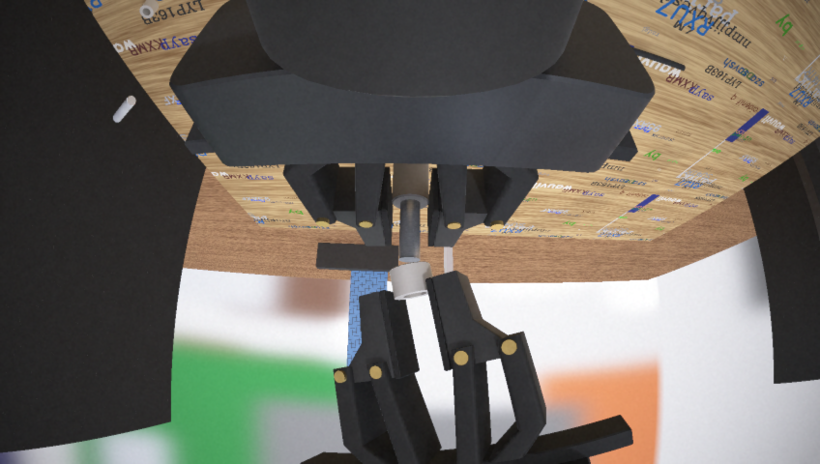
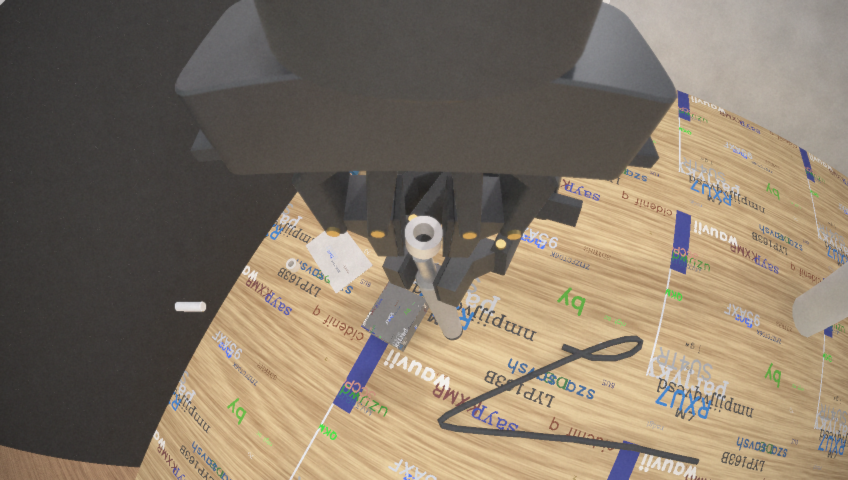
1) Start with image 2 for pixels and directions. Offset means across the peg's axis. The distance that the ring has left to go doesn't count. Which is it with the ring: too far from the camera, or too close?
Too far from the camera, 2.6 mm.
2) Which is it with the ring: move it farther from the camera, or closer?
Move it closer to the camera, 2.6 mm.
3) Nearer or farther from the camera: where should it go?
nearer
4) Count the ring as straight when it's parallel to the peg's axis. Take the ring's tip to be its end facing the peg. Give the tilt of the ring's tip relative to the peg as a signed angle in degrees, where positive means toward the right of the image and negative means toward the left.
-8°
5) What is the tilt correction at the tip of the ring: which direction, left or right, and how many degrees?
Right, 8°
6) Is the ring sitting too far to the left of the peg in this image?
No
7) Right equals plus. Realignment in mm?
-2.6 mm
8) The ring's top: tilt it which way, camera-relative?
Away from the camera.
